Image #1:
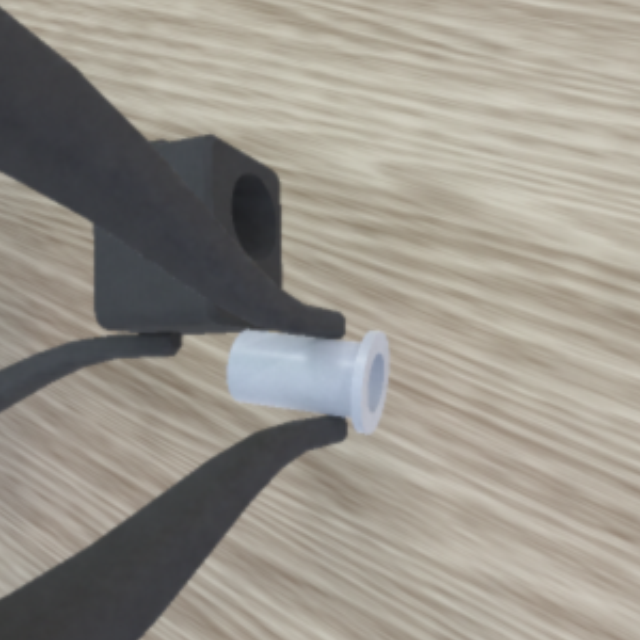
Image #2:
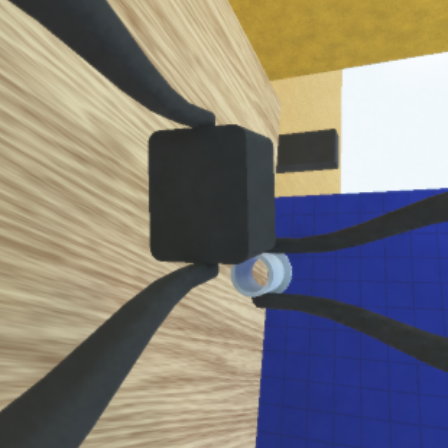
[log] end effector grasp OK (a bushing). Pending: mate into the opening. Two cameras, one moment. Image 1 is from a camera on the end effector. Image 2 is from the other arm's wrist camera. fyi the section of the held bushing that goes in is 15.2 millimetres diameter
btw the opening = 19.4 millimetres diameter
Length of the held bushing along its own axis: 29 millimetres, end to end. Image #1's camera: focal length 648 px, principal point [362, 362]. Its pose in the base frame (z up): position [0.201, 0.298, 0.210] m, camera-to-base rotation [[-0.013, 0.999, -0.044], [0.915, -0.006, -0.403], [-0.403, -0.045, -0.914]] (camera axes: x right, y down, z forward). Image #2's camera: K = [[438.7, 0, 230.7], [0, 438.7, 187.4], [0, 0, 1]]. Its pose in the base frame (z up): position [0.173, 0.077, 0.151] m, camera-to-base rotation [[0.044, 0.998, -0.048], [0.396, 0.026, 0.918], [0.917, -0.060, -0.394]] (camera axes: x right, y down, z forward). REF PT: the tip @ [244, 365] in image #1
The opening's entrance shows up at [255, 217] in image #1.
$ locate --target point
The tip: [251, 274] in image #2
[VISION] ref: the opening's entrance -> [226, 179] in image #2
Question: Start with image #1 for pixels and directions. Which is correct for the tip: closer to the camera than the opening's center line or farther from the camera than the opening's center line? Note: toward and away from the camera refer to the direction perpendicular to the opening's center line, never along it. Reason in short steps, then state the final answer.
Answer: Image #1: tip at [244, 365], opening at [255, 217]
Image #2: tip at [251, 274], opening at [226, 179]
Let g be the gap along the axis, d the offset away from image #1's camera, and s the offset downward in image #1
s ≈ 31.7 mm
In image #1 it looks -7.1 mm out along the axis: 0.87 g + 0.49 d - 0.06 s = -7.1
In image #2 it looks 10.9 mm out along the axis: 0.37 g - 0.93 d - 0.06 s = 10.9
Solving: g = 1.5 mm, d = -13.2 mm
Final answer: closer
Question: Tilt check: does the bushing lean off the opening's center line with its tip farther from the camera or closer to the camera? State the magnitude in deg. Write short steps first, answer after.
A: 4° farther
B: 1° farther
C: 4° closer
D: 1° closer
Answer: Tip at [244, 365]
20 mm back along its center line: [334, 377]
If it were straight, that would be at [331, 363]
The difference has a component of 3.3 px farther from the camera
At about 2.13 px/mm, that's 3.3 / 2.13 = 1.5 mm
Its back end leans asin(1.5 / 20) = 4° that way, so its tip points closer to the camera
Final answer: C
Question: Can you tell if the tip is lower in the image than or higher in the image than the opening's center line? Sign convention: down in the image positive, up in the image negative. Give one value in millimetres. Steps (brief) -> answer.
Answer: Tip at [244, 365], opening at [255, 217]
Gap along the axis ≈ 1.5 mm
Pushed straight in, it lands at [238, 366]
Its miss has a component of 146.8 px down in the image
Scale that way ≈ 4.63 px/mm
Offset = 146.8 / 4.63 = 31.7 mm
Final answer: 31.7
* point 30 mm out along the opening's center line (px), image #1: [381, 201]
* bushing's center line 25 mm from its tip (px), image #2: [265, 272]
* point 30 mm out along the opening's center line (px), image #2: [253, 180]
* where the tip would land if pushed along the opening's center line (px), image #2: [250, 275]
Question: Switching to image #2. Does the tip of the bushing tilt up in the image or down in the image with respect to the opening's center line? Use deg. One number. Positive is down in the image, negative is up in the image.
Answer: -7
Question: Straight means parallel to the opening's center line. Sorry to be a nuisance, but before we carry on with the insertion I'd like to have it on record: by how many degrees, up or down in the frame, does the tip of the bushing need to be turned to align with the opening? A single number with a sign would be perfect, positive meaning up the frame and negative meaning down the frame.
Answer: -7°
